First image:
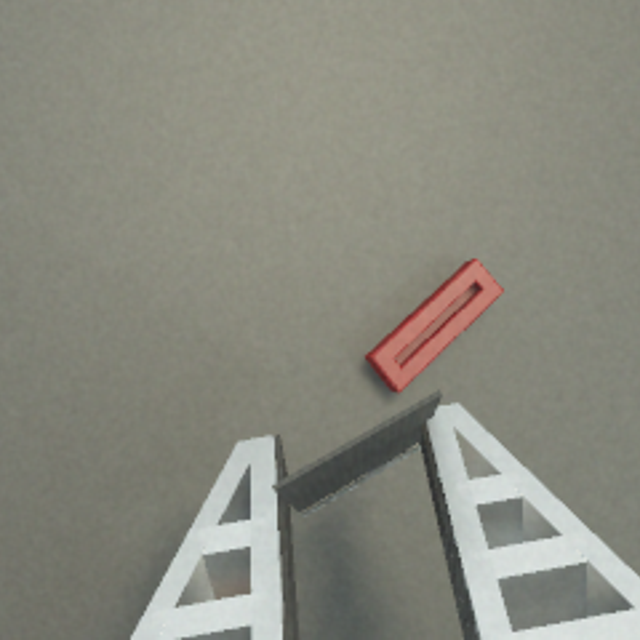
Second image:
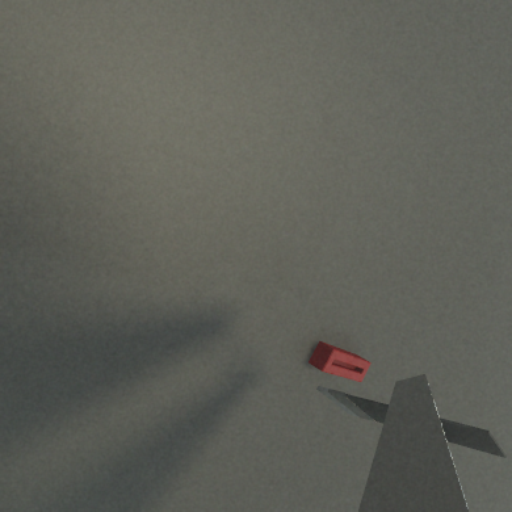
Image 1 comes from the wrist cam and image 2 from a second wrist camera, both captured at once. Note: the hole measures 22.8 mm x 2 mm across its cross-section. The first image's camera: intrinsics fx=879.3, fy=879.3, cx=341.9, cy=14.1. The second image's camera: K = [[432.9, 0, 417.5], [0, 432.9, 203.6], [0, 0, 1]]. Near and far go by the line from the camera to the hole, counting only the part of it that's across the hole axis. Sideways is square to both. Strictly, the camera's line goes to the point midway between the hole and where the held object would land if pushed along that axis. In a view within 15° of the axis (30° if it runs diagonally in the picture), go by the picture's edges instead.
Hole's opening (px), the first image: [439, 323]
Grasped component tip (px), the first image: [362, 479]
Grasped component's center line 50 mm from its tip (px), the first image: [359, 440]
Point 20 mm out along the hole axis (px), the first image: [468, 318]
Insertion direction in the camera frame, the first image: [-0.15, 0.36, 0.92]
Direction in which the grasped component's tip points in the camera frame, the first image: [0.03, 0.54, 0.84]
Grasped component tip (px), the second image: [334, 401]
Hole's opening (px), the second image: [348, 367]
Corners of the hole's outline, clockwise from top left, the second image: [334, 359], [364, 369], [361, 373], [331, 364]
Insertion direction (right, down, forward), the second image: [-0.81, -0.25, 0.53]
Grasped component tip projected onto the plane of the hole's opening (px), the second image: [291, 370]
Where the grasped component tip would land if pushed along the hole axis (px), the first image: [343, 466]
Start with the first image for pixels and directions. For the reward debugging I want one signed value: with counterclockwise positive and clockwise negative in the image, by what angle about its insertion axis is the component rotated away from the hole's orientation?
-14°
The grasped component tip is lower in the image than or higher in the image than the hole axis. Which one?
Lower
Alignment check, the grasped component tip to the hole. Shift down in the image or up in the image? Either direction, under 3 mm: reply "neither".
Up
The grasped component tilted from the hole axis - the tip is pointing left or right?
Right
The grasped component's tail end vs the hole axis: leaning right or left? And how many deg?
Left, 10°
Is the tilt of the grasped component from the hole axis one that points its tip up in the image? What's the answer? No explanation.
No
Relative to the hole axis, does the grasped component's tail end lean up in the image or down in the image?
Up
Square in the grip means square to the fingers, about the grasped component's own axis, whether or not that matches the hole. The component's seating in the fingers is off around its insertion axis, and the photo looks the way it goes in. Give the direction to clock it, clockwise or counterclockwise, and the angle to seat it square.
clockwise, 18°
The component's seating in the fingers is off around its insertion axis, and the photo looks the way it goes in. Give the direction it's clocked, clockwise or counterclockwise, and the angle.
counterclockwise, 18°
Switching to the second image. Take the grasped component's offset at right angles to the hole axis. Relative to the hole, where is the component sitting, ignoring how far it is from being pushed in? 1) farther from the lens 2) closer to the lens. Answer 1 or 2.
2
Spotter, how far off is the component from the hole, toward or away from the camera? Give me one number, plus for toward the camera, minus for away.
+29.6 mm
